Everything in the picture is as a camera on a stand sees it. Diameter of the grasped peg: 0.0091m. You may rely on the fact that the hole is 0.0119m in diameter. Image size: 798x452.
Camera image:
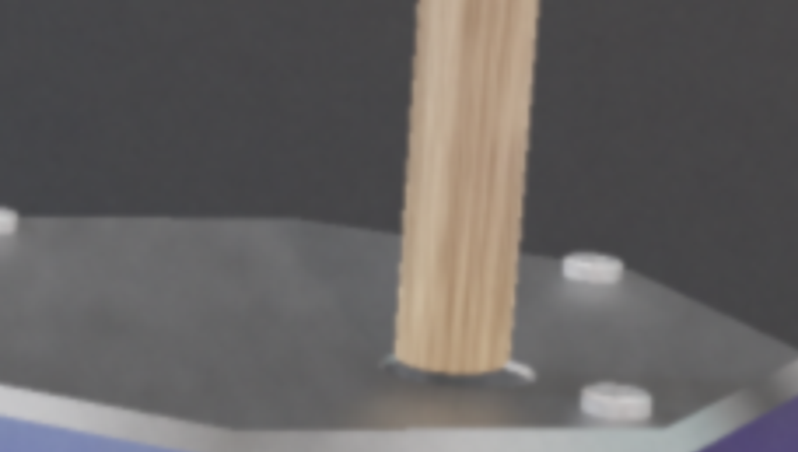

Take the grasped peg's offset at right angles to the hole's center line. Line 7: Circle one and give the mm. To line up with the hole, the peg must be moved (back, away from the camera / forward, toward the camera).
Back, away from the camera, 3.8 mm
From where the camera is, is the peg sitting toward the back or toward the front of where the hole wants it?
front
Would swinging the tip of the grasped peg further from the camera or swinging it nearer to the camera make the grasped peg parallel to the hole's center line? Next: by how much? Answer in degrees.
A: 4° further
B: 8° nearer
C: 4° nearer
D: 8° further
C
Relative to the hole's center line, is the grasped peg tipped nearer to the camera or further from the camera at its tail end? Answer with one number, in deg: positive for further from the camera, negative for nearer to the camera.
-4
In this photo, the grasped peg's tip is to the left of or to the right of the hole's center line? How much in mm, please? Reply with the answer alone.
0.4 mm left
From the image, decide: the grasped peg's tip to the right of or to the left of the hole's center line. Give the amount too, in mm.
0.4 mm left
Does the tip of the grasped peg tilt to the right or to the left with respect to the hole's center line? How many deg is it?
1° right
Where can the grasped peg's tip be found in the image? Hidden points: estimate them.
[452, 357]
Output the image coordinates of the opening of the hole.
[456, 369]
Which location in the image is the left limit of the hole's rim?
[383, 362]
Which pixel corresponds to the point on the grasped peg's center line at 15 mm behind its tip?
[465, 177]
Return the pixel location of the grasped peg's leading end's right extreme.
[509, 360]
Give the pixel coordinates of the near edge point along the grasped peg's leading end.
[450, 372]
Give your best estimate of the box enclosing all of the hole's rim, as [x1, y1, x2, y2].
[383, 352, 529, 386]
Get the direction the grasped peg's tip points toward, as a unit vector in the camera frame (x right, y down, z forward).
[0.00, 0.95, 0.31]
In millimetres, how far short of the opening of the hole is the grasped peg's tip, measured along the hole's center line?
1.8 mm
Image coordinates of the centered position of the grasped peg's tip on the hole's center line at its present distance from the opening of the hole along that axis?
[458, 347]
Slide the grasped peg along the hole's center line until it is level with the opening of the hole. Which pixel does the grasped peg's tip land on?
[449, 378]
